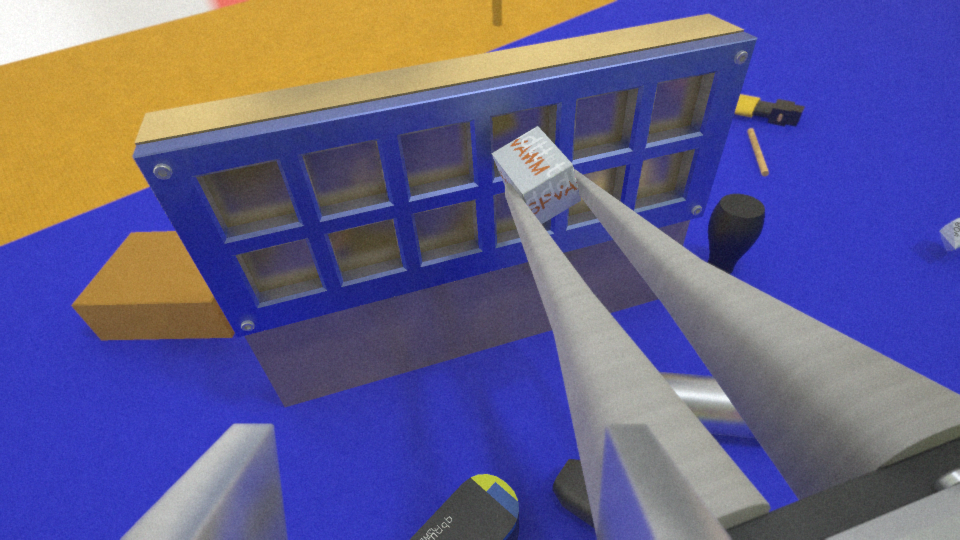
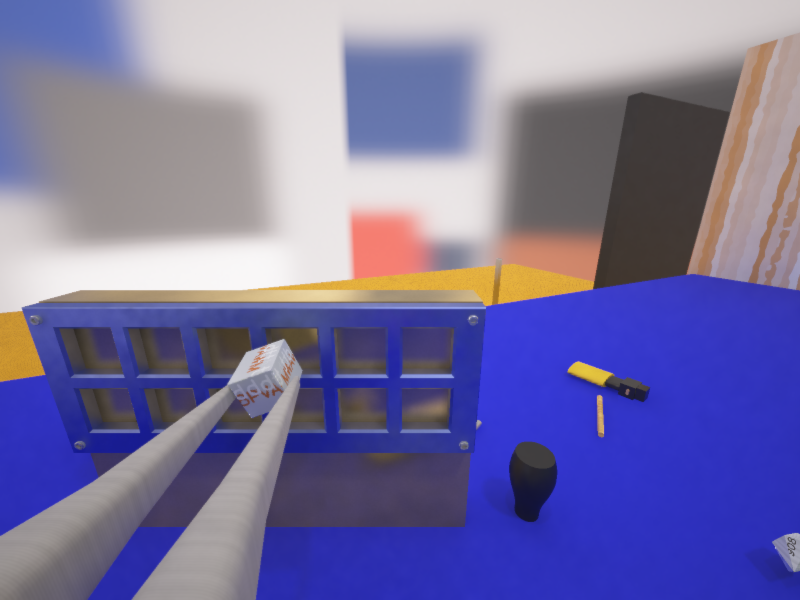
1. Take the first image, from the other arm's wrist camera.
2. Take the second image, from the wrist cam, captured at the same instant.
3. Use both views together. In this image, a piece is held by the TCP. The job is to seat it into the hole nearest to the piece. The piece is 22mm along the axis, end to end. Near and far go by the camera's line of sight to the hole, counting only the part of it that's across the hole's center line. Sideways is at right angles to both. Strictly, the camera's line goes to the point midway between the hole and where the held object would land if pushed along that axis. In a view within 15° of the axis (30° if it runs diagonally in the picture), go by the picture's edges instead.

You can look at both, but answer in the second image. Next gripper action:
Swing the piece's tail end 9 degrees to the left, pivoting on its leading end. Turn it 19 degrees clockwise, as seen from its tail end. Shift the piece 3.9 mm to the right and 3.1 mm nearer to the camera. Then push it straight in.

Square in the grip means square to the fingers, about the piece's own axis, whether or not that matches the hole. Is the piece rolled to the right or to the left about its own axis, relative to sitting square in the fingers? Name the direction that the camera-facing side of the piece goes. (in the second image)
left
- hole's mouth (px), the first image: (526, 143)
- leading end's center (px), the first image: (520, 157)
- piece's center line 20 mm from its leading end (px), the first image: (550, 194)
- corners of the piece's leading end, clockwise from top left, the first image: (491, 153), (537, 125), (548, 162), (505, 187)
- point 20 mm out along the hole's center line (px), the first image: (549, 173)
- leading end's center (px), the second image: (275, 361)
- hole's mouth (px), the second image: (292, 353)
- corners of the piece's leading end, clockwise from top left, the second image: (246, 352), (284, 338), (302, 370), (266, 382)
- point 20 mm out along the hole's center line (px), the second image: (276, 375)
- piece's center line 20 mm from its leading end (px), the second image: (262, 391)
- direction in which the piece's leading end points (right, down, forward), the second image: [-0.10, -0.41, 0.91]
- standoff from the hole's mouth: 7.9 mm
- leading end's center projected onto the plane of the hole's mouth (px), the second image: (281, 353)
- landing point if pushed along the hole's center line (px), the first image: (512, 146)

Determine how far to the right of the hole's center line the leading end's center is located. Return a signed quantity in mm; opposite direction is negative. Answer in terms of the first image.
-4.2

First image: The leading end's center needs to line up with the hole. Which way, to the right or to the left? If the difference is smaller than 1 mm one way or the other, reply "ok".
right
